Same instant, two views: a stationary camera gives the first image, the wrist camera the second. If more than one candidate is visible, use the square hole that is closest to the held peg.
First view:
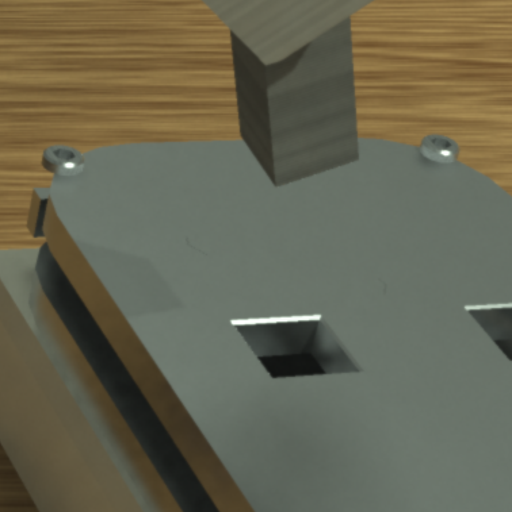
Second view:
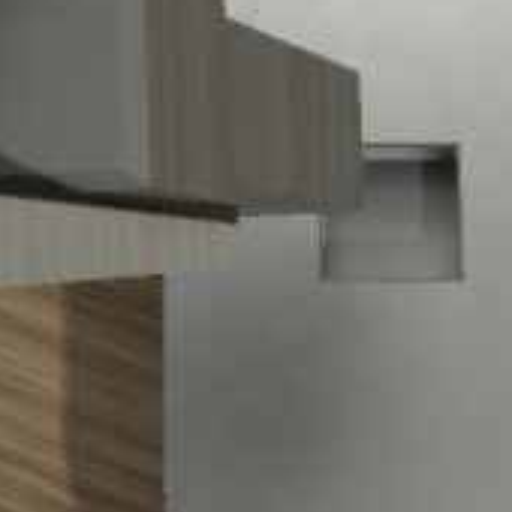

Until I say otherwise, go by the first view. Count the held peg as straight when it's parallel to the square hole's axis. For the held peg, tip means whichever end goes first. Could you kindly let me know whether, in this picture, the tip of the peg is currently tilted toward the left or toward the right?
The tip is tilted toward the right.
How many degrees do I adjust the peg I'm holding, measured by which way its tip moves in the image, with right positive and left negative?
-14°
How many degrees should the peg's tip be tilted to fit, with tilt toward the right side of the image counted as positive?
-14°
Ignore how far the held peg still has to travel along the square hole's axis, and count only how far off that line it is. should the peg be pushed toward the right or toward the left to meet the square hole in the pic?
toward the right
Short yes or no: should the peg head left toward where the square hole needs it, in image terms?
No
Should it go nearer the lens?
No
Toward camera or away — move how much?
3.4 mm away from the camera.
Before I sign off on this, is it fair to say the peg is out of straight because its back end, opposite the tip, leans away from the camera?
No
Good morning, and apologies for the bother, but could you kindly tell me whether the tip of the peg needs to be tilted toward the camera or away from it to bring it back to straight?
Toward
